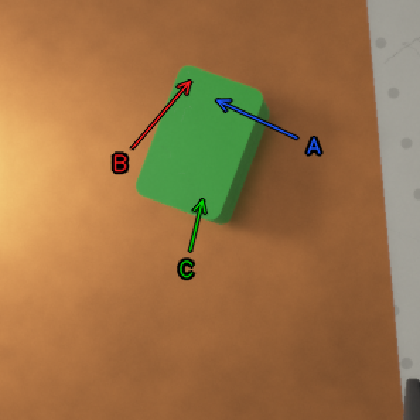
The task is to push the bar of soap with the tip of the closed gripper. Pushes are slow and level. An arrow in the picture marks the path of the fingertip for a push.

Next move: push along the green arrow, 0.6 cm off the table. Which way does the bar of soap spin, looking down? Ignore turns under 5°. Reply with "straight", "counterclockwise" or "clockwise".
straight
